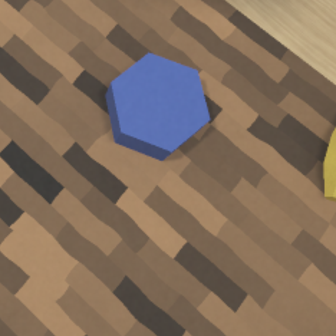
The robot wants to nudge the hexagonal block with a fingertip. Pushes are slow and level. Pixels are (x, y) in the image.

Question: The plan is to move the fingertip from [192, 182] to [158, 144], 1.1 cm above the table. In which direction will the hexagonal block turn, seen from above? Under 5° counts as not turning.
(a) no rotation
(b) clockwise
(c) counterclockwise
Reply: b
